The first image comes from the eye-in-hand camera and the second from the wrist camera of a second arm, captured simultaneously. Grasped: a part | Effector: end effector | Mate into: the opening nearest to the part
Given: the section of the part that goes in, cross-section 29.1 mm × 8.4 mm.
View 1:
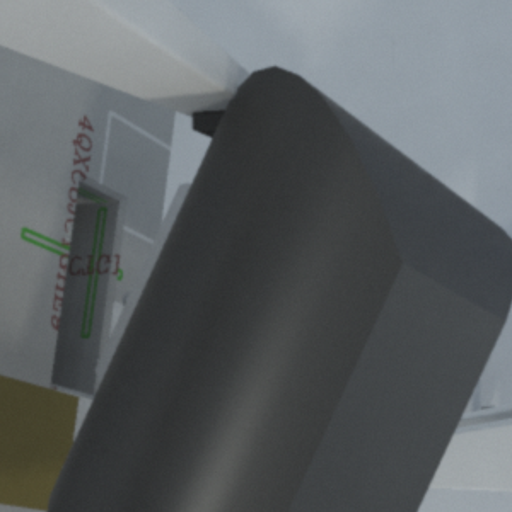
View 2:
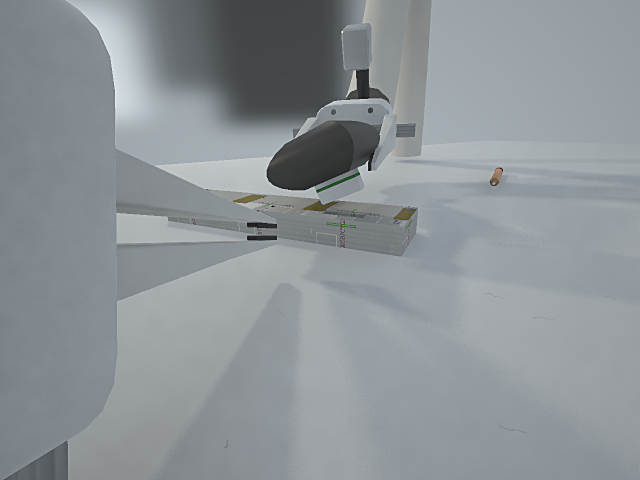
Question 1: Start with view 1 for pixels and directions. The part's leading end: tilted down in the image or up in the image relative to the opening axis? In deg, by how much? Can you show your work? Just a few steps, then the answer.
Leading end at [155, 284]
30 mm back along its center line: [322, 367]
If it were straight, that would be at [345, 275]
The difference has a component of 90.7 px down in the image
At about 7.77 px/mm, that's 90.7 / 7.77 = 11.7 mm
Its tail end leans asin(11.7 / 30) = 23° that way, so its leading end points up in the image
Answer: up, 23°
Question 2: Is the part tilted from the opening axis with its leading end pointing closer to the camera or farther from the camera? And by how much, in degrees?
farther, 6°
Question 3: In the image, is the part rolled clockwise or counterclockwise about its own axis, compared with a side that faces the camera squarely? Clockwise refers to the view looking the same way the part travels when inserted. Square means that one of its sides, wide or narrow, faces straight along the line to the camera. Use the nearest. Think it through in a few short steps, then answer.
Across its leading end, its midline runs from [114, 375] to [197, 193]
Square to the camera, that would run from [109, 373] to [201, 196]
So it's rolled about 4° counterclockwise
Answer: counterclockwise
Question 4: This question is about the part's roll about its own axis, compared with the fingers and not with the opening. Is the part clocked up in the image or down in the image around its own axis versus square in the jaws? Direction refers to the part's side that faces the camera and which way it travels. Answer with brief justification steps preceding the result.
Across its leading end, its midline runs from [114, 375] to [197, 193]
Square in the fingers, that would run from [126, 376] to [185, 189]
So it's rolled about 10° up in the image
Answer: up
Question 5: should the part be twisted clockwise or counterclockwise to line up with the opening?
clockwise
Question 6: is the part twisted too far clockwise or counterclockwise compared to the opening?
counterclockwise
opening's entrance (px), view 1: [90, 288]
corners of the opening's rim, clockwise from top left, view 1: [83, 179], [123, 200], [97, 395], [54, 383]
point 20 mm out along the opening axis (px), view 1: [207, 282]
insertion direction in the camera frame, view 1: [-0.92, 0.00, 0.38]
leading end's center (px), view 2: [343, 196]
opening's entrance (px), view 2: [343, 213]
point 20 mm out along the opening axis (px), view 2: [343, 183]
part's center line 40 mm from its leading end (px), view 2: [319, 137]
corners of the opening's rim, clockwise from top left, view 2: [320, 213], [326, 210], [366, 214], [362, 217]
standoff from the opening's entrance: 11.4 mm
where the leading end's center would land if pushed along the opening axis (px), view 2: [343, 213]
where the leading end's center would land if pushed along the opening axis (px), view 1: [90, 288]
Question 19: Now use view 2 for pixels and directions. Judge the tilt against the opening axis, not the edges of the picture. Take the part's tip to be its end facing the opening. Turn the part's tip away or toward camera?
away
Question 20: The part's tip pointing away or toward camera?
toward
